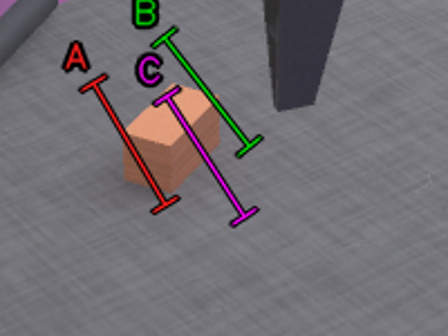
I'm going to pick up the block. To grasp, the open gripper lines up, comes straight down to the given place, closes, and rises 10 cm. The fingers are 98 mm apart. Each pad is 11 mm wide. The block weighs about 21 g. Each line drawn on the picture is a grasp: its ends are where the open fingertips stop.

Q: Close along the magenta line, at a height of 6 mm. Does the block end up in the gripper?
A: Yes
